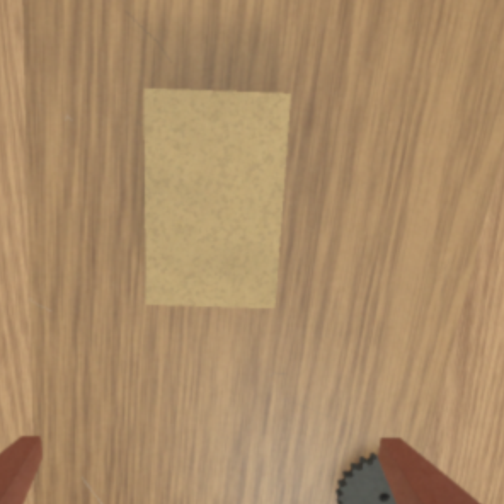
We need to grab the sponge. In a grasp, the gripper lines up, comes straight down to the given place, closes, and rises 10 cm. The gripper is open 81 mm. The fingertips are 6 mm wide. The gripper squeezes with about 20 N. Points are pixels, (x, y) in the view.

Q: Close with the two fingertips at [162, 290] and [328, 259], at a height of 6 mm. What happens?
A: A finger hits the sponge on the way in.
